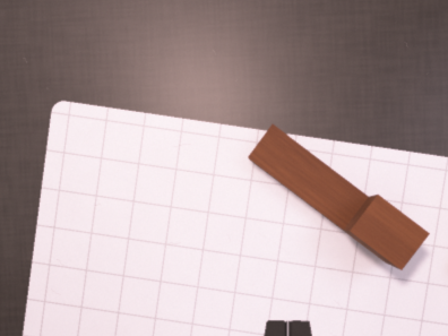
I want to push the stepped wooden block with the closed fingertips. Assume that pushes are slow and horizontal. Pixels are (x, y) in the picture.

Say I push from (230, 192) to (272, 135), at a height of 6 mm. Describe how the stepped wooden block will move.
It slides, and turns clockwise by about 20° (seen from above).
